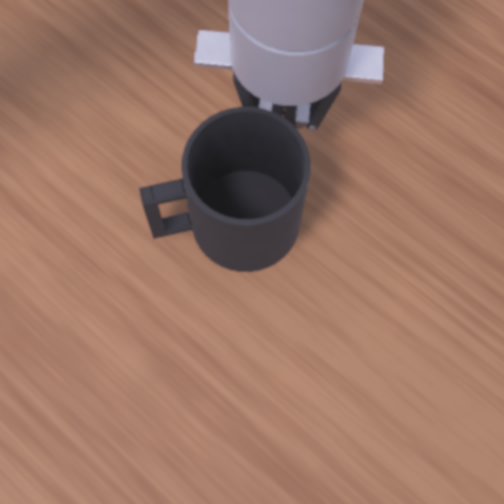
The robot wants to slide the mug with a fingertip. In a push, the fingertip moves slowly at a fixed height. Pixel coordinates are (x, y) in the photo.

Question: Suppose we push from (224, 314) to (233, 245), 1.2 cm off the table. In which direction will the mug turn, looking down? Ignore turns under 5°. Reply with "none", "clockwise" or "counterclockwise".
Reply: none
